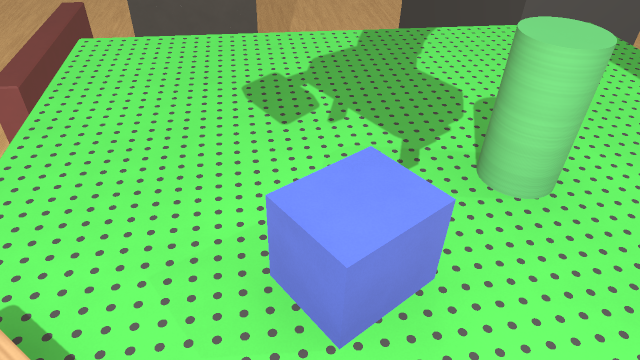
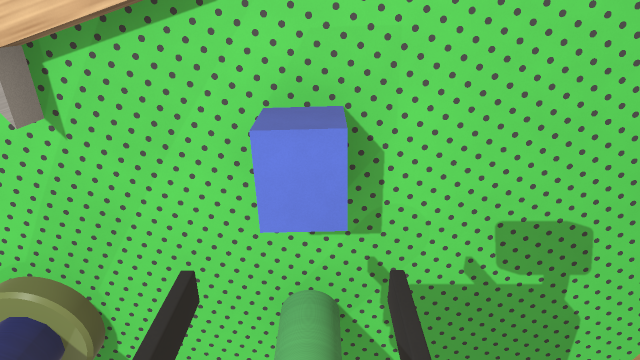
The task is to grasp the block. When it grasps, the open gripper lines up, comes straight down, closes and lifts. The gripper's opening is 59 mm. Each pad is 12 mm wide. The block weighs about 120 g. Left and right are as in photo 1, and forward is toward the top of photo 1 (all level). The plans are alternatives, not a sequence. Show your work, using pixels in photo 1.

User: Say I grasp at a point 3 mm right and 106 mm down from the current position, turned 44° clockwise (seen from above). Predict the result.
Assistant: Open fingertips: [348, 294] and [355, 193]
Their height above the table: 26 mm
Way in: a finger hits the block at [370, 153].
Answer: A finger hits the block on the way in.

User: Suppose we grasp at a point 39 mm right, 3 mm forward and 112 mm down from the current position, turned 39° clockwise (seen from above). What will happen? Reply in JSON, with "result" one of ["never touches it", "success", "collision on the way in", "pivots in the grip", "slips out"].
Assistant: Open fingertips: [449, 298] and [424, 199]
Their height above the table: 21 mm
Way in: clear.
The fingers overlap it by 27 mm from their tips.
They meet a corner or a slope.
That's too steep for friction to hold.
Answer: {"result": "slips out"}
